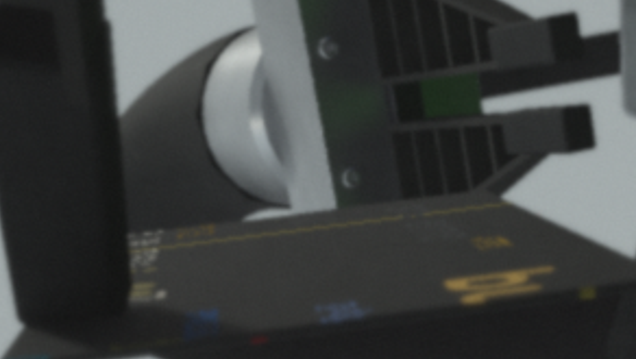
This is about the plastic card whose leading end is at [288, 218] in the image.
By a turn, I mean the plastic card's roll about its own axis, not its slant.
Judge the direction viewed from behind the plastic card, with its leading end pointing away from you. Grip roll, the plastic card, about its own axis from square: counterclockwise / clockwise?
Counterclockwise
